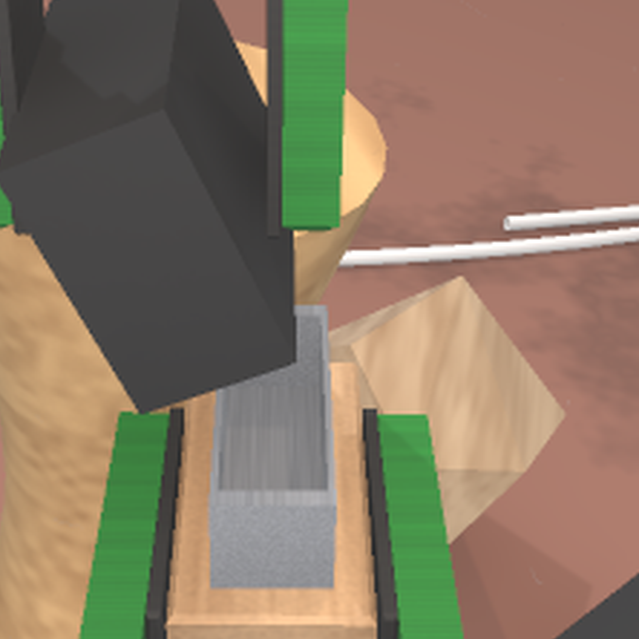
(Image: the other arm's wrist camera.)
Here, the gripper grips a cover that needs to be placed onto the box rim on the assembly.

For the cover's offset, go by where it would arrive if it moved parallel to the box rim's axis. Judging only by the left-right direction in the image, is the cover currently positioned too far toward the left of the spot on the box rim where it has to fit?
Yes
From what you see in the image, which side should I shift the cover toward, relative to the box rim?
The right
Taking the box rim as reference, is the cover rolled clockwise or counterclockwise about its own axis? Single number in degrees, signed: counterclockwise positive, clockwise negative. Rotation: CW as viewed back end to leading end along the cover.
0
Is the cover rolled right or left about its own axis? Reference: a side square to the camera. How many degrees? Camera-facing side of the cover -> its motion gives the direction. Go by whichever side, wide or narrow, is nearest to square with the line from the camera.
Left, 17°
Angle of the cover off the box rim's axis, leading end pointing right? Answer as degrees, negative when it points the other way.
23
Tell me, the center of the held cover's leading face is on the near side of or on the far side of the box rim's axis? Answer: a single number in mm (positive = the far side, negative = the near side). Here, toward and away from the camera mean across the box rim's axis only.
7.5
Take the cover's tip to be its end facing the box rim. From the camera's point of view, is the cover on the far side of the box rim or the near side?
The far side
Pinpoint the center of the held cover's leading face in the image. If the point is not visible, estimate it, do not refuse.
[224, 278]
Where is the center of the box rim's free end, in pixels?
[273, 394]
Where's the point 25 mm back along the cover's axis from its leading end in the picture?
[113, 71]
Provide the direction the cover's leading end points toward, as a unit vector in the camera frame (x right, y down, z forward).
[0.39, 0.78, 0.49]
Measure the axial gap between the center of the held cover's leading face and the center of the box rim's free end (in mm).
8.9 mm
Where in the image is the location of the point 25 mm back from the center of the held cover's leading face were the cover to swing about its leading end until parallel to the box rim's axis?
[221, 49]
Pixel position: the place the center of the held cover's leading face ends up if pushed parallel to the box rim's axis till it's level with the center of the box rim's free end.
[225, 350]
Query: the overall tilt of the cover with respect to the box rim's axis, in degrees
23°
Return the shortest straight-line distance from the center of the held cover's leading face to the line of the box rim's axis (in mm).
8.9 mm
